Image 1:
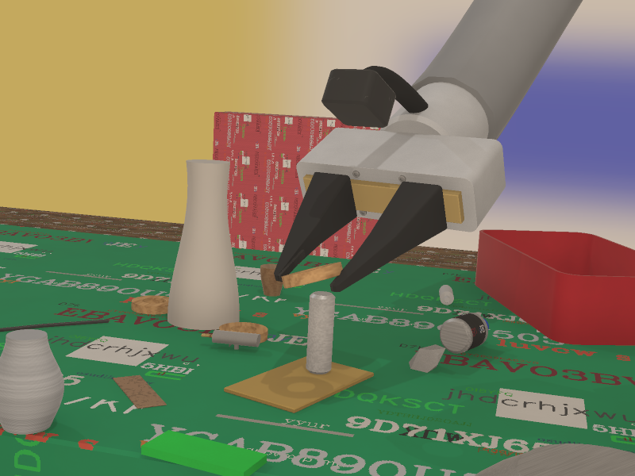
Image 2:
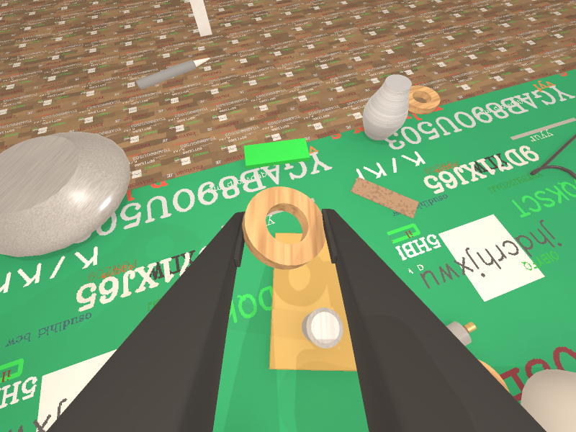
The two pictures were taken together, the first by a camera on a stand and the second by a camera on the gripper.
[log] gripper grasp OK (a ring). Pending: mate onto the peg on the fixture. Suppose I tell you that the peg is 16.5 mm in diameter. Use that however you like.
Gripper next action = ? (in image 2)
Swing the ring's tail end 19 degrees left, pivoting on its leading end. Move the ring 18.6 mm right and 39.3 mm down in the image. Then push it straight on.
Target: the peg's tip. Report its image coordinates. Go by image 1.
[322, 293]
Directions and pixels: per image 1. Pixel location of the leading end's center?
[314, 280]
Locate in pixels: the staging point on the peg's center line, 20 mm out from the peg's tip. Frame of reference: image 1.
[324, 262]
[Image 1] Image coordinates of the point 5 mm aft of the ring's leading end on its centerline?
[312, 272]
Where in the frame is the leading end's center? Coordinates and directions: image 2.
[282, 229]
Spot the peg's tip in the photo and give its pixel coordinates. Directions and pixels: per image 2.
[325, 327]
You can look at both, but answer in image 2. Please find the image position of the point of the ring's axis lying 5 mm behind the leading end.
[286, 224]
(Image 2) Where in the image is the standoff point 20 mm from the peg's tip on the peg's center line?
[332, 327]
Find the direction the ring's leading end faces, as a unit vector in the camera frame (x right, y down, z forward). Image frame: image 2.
[-0.32, 0.44, 0.84]
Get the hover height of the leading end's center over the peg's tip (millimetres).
17.5 mm
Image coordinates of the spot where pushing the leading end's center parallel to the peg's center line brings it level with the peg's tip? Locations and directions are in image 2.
[283, 242]
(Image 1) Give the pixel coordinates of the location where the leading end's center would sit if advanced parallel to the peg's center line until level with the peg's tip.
[312, 309]
